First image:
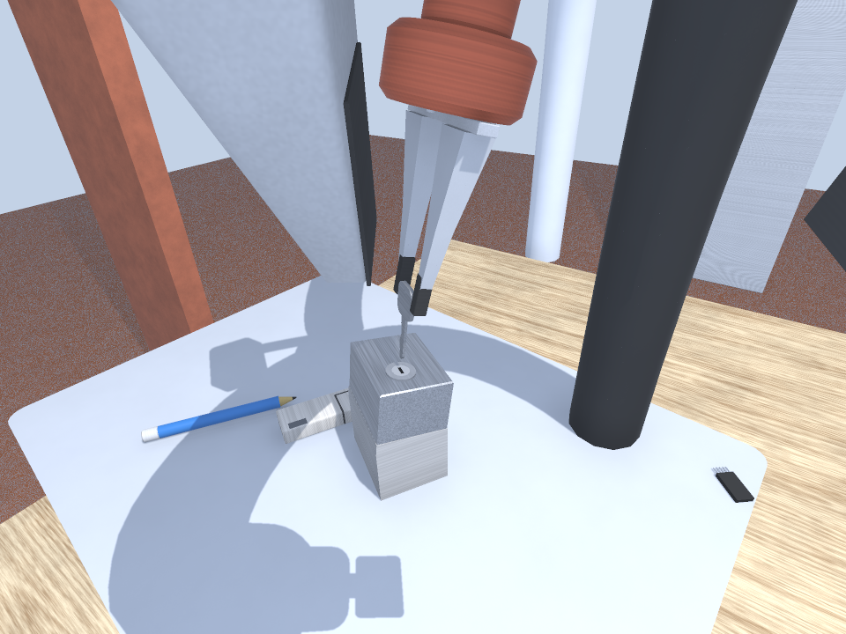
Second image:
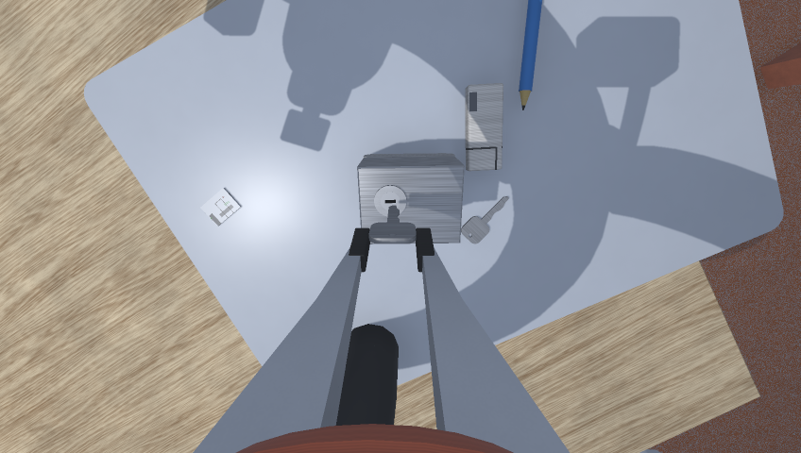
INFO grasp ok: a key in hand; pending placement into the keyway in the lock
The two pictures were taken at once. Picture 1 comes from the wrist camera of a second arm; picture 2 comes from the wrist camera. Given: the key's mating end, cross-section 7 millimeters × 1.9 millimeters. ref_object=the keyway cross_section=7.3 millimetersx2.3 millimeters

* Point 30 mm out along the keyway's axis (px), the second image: (388, 215)
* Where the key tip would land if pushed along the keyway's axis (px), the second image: (394, 202)
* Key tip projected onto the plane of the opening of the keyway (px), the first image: (400, 367)
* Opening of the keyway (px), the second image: (390, 201)
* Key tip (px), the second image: (394, 206)
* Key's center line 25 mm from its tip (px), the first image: (403, 327)
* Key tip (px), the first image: (401, 357)
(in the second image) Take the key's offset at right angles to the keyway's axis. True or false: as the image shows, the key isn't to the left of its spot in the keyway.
True
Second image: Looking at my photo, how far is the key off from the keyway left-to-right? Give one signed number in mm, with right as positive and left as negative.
+3.0 mm
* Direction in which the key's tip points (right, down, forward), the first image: [-0.09, 0.87, 0.48]
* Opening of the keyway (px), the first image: (400, 370)
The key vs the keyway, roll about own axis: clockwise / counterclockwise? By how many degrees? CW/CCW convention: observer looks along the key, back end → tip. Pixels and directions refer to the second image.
1° clockwise
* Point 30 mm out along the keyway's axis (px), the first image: (403, 334)
